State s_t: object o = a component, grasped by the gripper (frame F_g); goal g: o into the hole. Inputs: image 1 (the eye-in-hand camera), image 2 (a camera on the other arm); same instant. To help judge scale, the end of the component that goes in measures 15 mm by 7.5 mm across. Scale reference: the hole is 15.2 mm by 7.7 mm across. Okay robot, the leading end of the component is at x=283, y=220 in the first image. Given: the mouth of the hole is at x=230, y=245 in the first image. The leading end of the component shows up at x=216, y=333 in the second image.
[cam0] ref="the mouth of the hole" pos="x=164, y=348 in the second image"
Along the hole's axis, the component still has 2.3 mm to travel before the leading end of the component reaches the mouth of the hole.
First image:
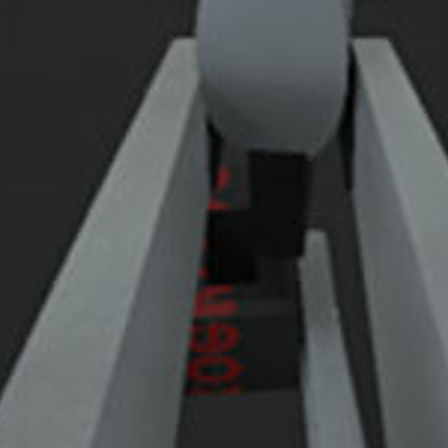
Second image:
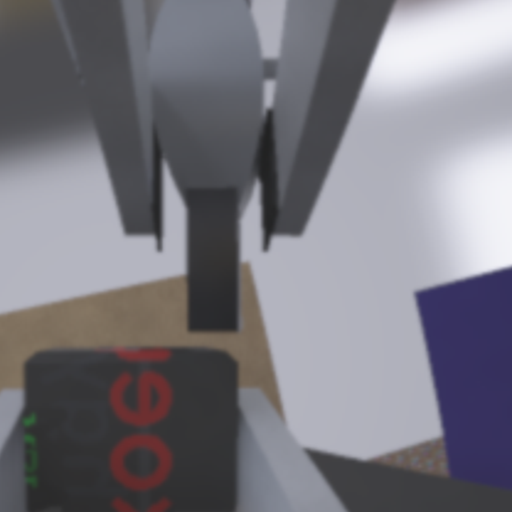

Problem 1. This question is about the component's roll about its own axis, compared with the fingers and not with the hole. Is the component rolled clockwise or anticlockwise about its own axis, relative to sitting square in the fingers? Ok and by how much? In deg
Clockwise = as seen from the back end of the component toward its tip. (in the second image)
clockwise, 6°

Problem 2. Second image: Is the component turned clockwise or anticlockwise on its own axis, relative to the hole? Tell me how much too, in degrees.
clockwise, 11°

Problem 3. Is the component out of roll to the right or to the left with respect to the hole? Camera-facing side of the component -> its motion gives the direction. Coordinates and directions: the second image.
left

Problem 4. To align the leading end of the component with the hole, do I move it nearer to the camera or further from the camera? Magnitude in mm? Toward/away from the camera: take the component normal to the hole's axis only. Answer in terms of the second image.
nearer, 2.9 mm

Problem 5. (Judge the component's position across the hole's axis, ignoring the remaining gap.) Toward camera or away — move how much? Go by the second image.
2.9 mm toward the camera.

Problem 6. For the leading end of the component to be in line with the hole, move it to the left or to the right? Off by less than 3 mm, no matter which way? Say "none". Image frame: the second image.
left

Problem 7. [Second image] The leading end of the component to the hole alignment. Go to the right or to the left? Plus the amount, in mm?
left, 7.8 mm
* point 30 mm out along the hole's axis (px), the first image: x=219, y=86
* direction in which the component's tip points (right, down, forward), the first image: [0.03, 0.83, 0.56]
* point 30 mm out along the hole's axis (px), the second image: x=163, y=151
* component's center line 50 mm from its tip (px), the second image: x=209, y=26
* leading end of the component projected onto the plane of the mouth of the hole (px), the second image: x=216, y=348
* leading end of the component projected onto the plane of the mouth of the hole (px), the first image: x=283, y=231
